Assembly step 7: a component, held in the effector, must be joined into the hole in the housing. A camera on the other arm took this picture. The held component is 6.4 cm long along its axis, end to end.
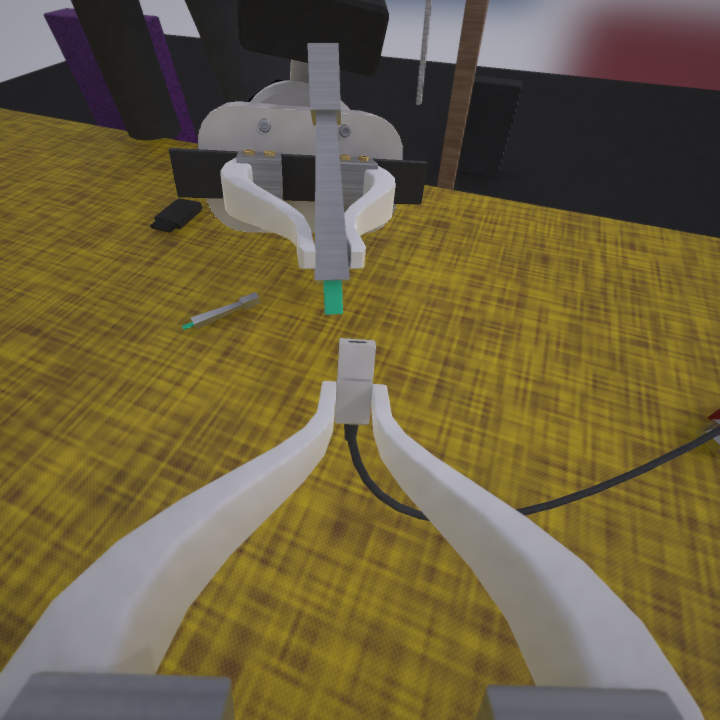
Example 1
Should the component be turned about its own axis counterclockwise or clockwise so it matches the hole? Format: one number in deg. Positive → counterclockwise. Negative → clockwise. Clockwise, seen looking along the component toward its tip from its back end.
0

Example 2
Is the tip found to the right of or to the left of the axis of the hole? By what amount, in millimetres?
6.9 mm left

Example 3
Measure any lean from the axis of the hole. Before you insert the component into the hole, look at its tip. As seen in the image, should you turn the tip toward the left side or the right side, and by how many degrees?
The left side, 6 degrees

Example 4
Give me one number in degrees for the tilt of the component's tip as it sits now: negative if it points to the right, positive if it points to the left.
-6°

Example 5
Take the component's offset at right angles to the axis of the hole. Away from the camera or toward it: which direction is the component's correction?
Away from the camera.

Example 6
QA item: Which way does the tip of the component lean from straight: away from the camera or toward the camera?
The tip leans 12° toward the camera.
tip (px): (333, 314)
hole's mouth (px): (357, 341)
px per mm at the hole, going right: 3.6
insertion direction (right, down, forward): [-0.07, 0.95, 0.29]
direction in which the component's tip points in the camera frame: [0.03, 0.99, 0.10]
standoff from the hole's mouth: 7.6 mm
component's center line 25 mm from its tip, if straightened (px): (339, 213)
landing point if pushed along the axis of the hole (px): (332, 342)
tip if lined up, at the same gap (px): (359, 314)
